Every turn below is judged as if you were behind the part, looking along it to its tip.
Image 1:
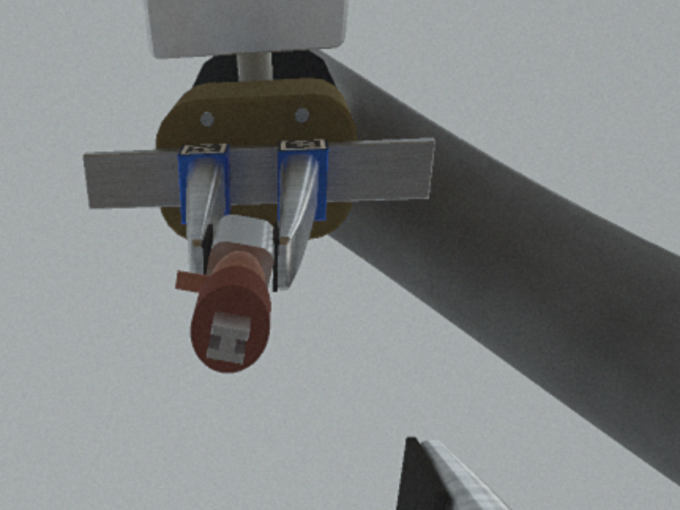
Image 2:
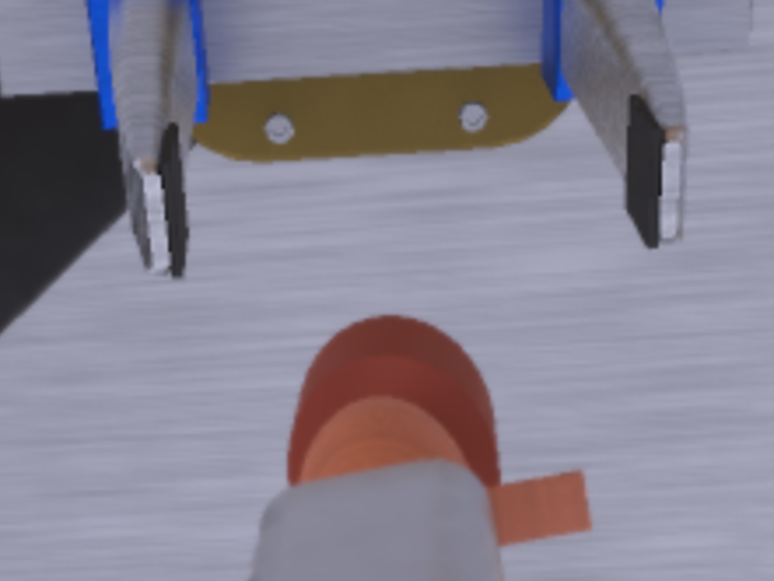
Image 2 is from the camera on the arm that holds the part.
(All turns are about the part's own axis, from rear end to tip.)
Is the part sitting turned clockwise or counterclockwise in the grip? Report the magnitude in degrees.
11.9° counterclockwise
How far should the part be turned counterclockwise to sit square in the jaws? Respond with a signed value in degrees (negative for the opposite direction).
-11.9
